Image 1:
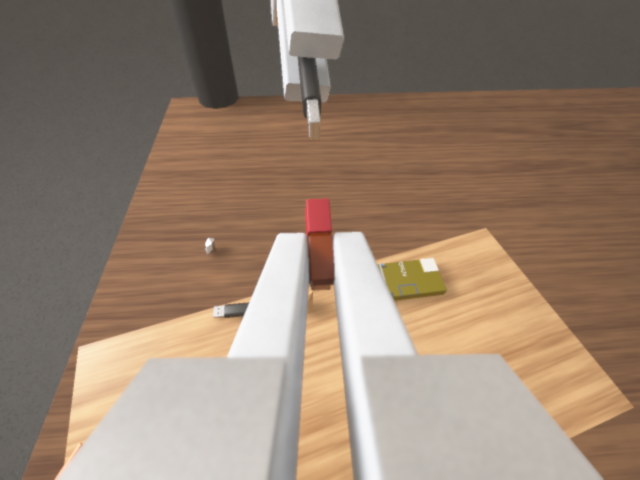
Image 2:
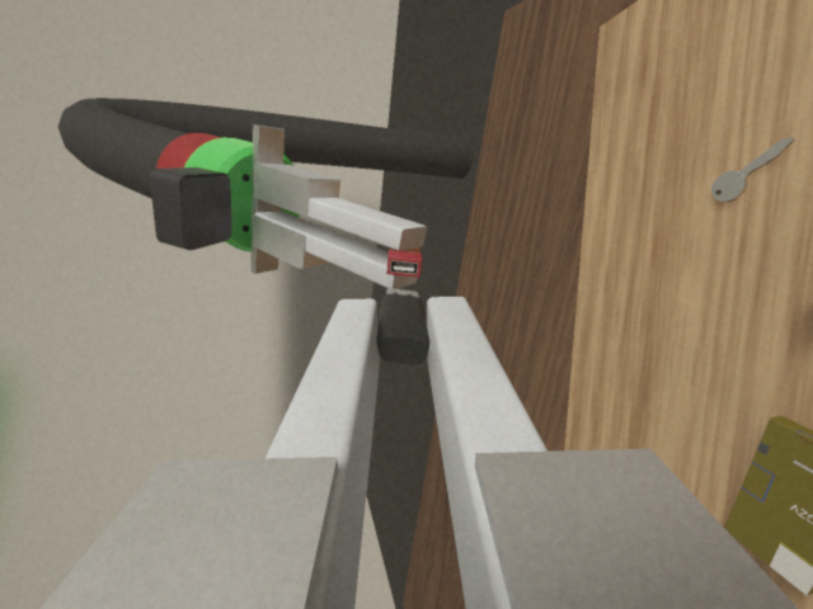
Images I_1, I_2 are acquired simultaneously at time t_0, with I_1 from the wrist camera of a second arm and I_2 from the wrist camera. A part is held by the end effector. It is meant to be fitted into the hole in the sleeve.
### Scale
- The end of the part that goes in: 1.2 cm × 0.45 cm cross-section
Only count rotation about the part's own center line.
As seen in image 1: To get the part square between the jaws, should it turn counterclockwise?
No
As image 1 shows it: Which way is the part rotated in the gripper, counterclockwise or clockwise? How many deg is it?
Counterclockwise, 9 degrees
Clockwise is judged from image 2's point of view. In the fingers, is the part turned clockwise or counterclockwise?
Clockwise
